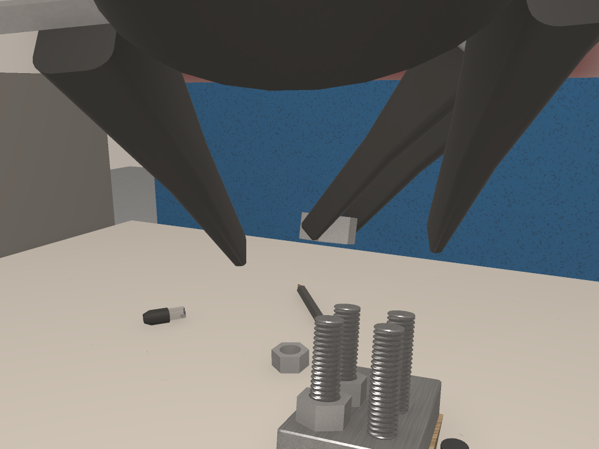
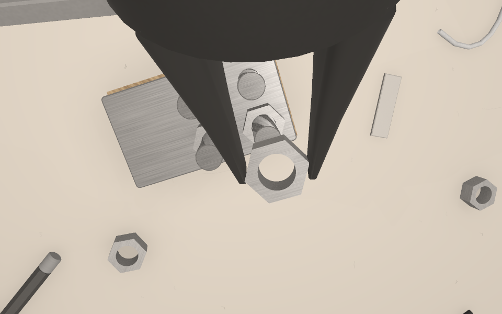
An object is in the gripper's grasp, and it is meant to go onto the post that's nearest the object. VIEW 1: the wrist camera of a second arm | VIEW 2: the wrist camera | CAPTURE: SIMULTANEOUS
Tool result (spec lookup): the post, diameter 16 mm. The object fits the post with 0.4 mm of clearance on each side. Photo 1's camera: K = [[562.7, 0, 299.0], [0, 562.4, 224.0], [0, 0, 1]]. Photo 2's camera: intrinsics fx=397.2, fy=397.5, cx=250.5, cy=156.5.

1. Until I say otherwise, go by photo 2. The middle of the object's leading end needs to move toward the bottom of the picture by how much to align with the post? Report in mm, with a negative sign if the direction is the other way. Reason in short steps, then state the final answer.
Leading end at (276, 164), post at (268, 139)
Gap along the axis ≈ 39.8 mm
Pushed straight on, it lands at (270, 145)
Its miss has a component of 6.1 px toward the bottom of the picture
Scale that way ≈ 1.73 px/mm
Offset = 6.1 / 1.73 = 3.5 mm
Answer: -3.5

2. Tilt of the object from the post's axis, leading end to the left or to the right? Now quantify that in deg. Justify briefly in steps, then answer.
Leading end at (276, 164)
10 mm back along its center line: (276, 170)
If it were straight, that would be at (278, 170)
The difference has a component of 1.6 px to the left
At about 2.24 px/mm, that's 1.6 / 2.24 = 0.7 mm
Its back end leans asin(0.7 / 10) = 4° that way, so its leading end points to the right
Answer: 4 degrees right
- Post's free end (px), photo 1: (329, 318)
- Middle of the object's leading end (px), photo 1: (327, 241)
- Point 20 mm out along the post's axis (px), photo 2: (270, 147)
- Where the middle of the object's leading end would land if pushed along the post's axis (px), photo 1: (322, 317)

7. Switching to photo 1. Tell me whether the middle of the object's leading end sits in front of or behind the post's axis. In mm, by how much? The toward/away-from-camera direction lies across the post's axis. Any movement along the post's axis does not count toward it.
0.8 mm behind
